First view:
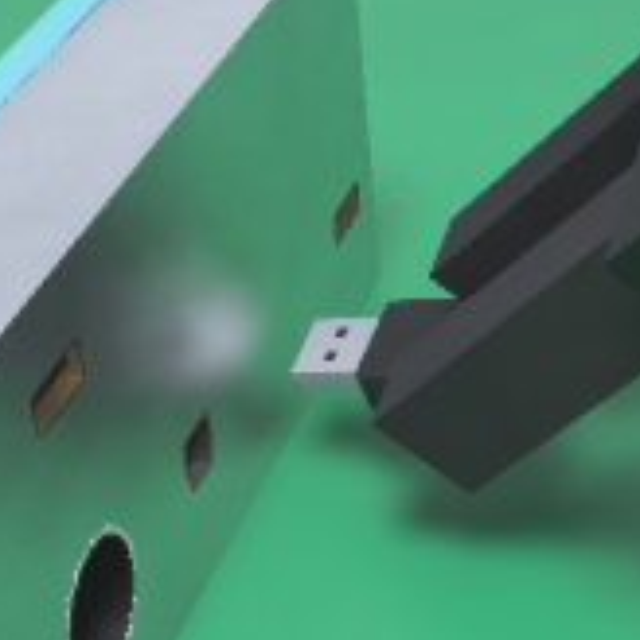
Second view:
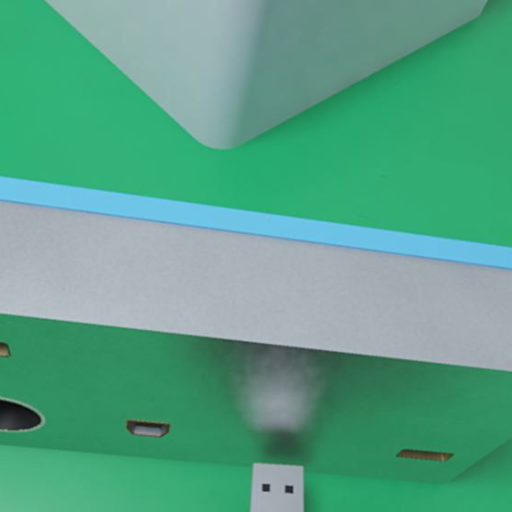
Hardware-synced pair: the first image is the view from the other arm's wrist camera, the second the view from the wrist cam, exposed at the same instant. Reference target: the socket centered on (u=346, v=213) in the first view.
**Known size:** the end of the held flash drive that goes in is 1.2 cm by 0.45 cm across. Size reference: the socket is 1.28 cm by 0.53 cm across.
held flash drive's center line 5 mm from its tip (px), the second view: [277, 490]
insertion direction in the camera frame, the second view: [0.03, -0.71, 0.70]
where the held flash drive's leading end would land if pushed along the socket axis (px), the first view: [277, 352]
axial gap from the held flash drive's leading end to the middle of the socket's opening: 4.9 mm
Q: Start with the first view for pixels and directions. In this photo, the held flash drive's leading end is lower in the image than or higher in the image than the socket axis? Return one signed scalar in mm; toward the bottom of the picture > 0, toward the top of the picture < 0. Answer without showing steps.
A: 23.1
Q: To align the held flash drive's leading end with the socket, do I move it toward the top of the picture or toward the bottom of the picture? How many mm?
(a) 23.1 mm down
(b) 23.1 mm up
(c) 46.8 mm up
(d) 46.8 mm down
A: b
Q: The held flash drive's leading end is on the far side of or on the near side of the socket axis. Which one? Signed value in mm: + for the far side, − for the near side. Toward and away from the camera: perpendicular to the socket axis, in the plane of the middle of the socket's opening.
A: -28.2
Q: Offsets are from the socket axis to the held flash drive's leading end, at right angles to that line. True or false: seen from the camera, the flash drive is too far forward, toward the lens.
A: True
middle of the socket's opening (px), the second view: [424, 455]
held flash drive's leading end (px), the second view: [277, 468]
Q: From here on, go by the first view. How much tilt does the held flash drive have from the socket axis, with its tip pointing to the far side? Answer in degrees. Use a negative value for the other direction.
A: 9
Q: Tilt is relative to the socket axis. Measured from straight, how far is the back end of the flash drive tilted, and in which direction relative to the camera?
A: 9°, toward the camera
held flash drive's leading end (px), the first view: [307, 355]
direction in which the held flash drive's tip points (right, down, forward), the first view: [-0.93, -0.01, 0.36]
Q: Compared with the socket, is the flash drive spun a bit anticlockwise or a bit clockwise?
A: anticlockwise
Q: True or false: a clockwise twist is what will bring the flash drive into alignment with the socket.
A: True
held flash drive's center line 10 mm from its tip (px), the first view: [366, 354]
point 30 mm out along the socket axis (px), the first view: [523, 230]
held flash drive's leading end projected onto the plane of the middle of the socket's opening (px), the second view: [278, 447]
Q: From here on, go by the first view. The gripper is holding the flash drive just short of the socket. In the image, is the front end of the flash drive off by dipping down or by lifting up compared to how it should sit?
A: down
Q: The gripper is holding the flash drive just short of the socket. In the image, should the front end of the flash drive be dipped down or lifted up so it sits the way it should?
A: up
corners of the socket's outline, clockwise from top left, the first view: [356, 180], [359, 208], [336, 246], [333, 218]
